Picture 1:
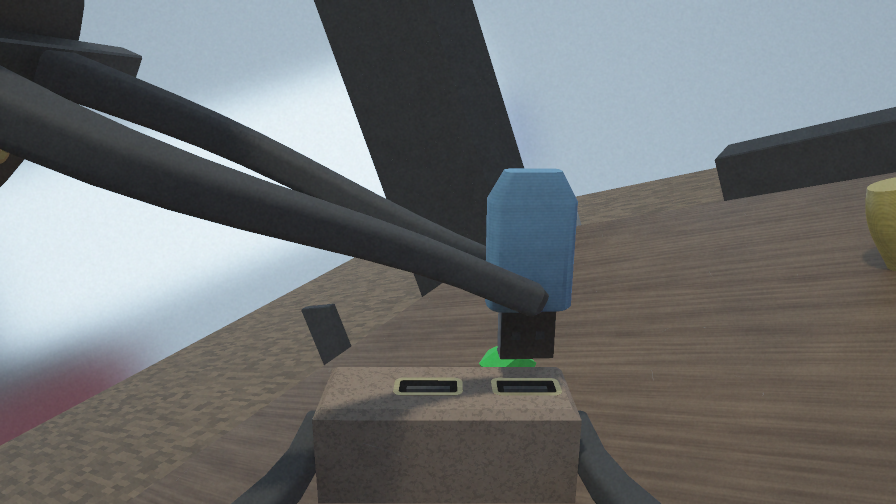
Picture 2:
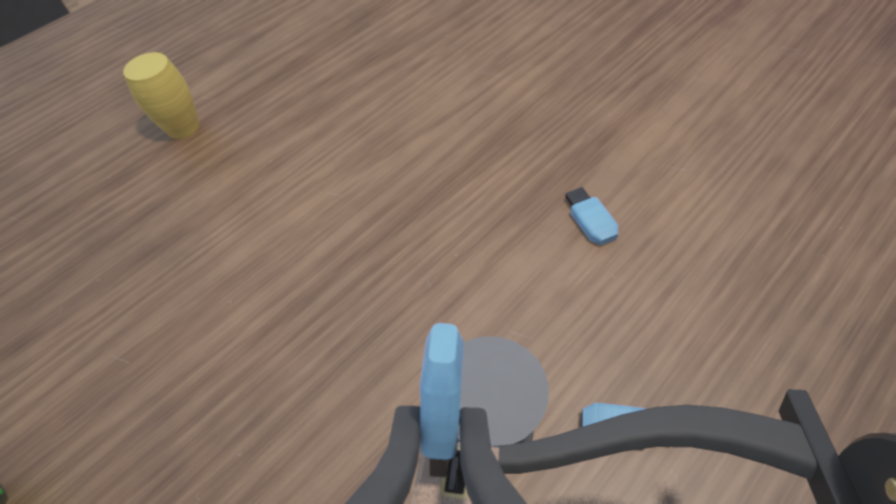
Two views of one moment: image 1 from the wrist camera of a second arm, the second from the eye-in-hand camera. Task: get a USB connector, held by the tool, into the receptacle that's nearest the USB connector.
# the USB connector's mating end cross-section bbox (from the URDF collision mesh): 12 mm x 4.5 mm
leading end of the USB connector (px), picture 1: (524, 354)
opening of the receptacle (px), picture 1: (525, 386)
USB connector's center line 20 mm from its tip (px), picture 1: (528, 270)
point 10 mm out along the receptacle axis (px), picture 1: (527, 344)
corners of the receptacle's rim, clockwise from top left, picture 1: (496, 380), (552, 380), (557, 392), (498, 392)
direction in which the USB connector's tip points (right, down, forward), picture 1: [0.00, 0.96, 0.28]
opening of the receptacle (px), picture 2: (456, 471)
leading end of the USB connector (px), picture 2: (439, 456)
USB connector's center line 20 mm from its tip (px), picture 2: (441, 406)
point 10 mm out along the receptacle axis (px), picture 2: (458, 448)
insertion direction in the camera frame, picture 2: [-0.03, 0.81, 0.59]
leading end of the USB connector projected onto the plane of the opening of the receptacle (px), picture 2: (439, 468)
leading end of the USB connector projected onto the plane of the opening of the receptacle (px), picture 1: (524, 376)
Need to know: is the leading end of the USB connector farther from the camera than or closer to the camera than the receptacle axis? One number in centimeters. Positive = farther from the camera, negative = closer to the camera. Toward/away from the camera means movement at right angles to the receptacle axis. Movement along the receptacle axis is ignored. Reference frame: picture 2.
+0.1
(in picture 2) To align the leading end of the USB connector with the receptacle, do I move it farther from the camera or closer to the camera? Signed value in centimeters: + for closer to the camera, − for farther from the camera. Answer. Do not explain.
+0.1
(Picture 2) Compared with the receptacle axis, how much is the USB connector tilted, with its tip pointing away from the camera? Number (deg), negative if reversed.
0.0
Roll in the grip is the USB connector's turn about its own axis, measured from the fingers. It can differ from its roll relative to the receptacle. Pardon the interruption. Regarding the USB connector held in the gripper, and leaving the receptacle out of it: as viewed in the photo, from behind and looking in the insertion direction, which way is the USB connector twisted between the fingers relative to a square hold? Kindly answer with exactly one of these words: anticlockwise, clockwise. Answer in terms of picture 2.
clockwise
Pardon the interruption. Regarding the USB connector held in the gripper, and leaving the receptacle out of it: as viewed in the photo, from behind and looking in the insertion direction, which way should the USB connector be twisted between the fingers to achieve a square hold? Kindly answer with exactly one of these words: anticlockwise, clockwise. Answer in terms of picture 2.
anticlockwise
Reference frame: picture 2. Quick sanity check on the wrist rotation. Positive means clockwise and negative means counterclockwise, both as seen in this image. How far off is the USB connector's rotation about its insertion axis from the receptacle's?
-3.9°
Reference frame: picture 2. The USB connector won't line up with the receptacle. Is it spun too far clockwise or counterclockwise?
It's spun 3.9° too far counterclockwise.
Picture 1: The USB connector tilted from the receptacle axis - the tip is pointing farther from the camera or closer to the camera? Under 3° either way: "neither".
neither
